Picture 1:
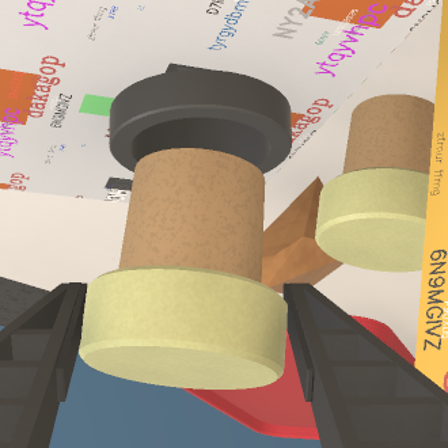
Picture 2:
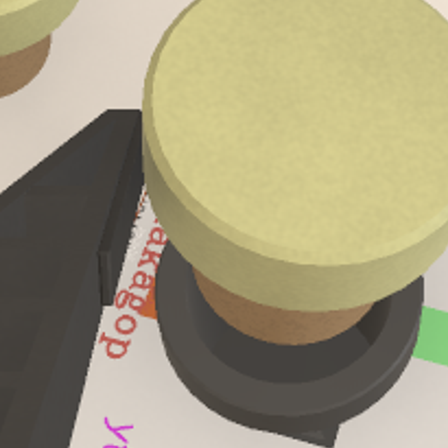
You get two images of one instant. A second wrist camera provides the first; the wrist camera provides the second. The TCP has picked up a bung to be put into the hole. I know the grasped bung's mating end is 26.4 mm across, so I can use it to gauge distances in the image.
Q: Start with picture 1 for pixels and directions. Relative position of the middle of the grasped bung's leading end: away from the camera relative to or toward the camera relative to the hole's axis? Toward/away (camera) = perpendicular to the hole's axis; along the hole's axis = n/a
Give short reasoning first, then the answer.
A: Picture 1: leading end at [199, 177], hole at [200, 150]
Picture 2: leading end at [289, 252], hole at [289, 285]
Let g be the gap along the axis, d the offset away from picture 1's camera, and s the offset to the right in picture 1
s ≈ -0.2 mm
In picture 1 it looks 5.1 mm out along the axis: 0.9 g + 0.43 d = 5.1
In picture 2 it looks 4.2 mm out along the axis: 0.4 g + 0.91 d + 0.02 s = 4.2
Solving: g = 4.4 mm, d = 2.7 mm
So: Away
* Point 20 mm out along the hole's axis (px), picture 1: [201, 249]
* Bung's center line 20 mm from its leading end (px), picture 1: [190, 276]
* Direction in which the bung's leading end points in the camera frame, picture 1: [0.09, -0.96, 0.28]
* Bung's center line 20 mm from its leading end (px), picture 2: [304, 178]
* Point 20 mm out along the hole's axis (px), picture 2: [287, 215]
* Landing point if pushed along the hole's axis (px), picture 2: [290, 266]
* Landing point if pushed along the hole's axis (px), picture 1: [199, 156]
